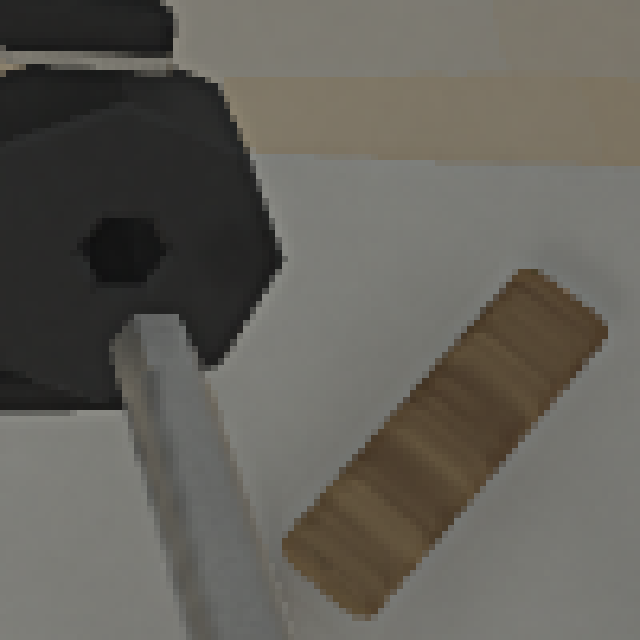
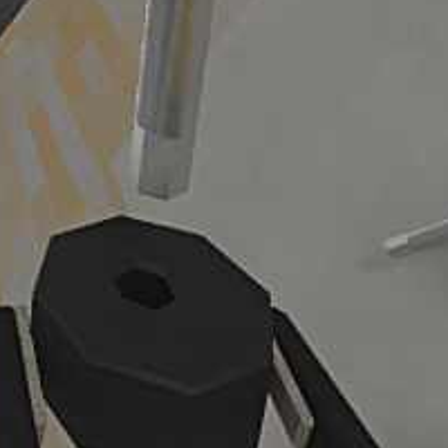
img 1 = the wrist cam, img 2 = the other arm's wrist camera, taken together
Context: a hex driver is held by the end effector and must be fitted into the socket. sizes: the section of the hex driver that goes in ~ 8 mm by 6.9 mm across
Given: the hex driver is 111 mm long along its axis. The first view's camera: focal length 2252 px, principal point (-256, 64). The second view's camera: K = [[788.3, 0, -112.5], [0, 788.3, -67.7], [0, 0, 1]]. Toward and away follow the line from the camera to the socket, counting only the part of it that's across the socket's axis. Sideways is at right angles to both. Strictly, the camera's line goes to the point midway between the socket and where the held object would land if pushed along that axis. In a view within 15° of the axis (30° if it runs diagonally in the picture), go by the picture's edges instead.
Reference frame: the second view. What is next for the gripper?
It's lined up and straight, so guide it straight in.
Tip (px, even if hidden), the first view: (151, 344)
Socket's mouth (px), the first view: (125, 256)
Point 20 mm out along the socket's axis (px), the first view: (157, 363)
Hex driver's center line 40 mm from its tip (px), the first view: (232, 619)
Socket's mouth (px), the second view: (145, 283)
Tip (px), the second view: (157, 185)
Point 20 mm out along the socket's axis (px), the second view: (160, 164)
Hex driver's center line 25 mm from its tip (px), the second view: (178, 20)
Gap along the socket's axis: 17 mm
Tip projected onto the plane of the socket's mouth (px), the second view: (145, 283)
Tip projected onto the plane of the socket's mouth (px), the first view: (125, 256)
